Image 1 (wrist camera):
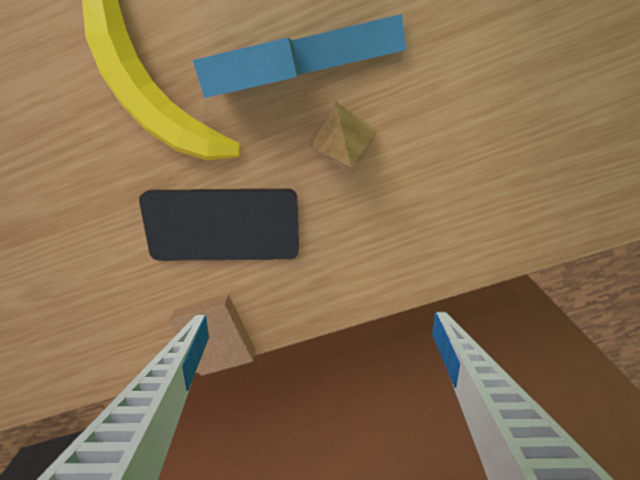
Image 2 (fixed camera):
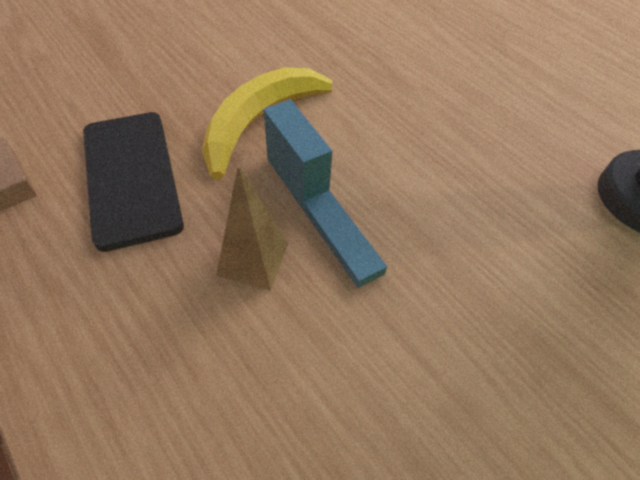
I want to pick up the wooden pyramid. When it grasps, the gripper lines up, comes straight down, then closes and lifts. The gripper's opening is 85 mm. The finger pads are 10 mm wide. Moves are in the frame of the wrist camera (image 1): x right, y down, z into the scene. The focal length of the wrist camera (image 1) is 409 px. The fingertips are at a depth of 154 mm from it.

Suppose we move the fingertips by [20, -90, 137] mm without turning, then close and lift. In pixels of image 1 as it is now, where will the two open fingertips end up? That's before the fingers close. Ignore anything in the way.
[288, 158] and [408, 157]

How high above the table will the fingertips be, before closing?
80 mm

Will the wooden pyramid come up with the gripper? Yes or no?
Yes

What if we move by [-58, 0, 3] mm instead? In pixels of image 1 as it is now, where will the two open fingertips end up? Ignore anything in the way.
[59, 324] and [280, 322]

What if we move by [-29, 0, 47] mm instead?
[176, 306] and [349, 304]
